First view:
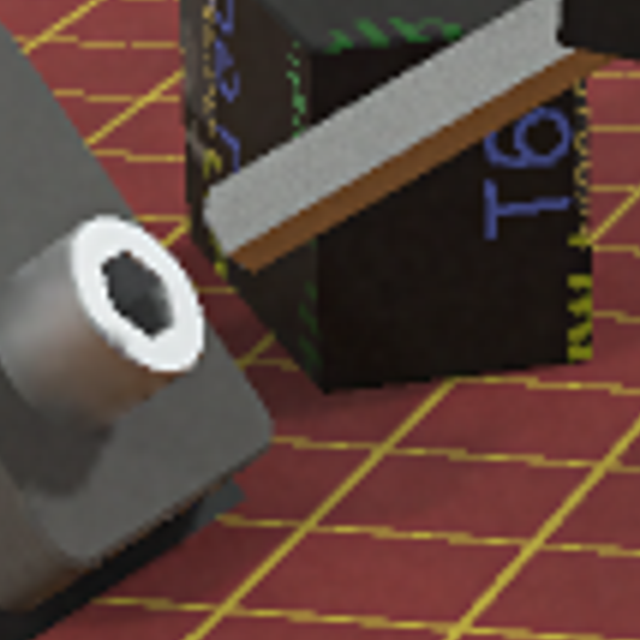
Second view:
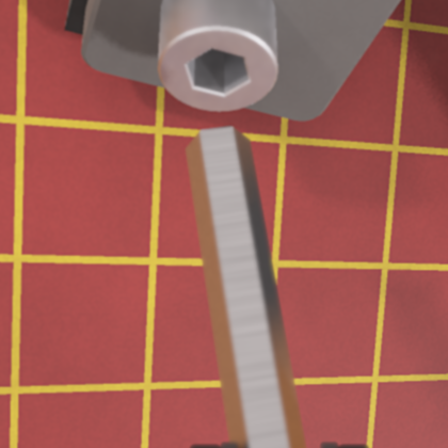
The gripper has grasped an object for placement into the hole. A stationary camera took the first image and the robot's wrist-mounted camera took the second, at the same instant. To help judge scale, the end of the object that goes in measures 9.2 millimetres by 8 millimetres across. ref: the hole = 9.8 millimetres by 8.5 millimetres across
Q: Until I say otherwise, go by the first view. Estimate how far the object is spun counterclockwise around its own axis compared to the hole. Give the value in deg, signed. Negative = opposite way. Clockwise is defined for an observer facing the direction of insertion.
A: 22.8
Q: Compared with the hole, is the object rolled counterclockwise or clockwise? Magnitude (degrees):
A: counterclockwise, 22.8°
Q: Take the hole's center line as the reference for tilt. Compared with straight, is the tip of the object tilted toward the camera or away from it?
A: The tip is tilted 10.2° toward the camera.
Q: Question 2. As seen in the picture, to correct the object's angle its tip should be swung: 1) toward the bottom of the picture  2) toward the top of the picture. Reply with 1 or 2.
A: 1
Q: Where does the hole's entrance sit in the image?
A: (139, 294)
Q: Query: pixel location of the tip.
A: (227, 232)
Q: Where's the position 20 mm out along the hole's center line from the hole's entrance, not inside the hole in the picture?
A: (278, 192)
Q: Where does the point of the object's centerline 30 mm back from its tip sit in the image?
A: (478, 85)
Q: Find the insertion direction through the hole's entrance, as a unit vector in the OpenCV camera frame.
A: [-0.73, 0.52, 0.44]
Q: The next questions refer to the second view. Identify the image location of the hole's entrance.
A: (218, 73)
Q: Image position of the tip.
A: (217, 140)
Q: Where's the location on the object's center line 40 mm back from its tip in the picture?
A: (263, 417)
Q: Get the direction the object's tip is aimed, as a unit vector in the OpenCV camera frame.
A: [-0.17, -0.92, 0.35]
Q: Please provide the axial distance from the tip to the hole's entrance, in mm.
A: 12.6 mm
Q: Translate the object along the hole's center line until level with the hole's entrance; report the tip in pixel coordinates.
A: (217, 74)
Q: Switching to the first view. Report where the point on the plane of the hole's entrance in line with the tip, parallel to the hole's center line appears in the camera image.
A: (140, 296)
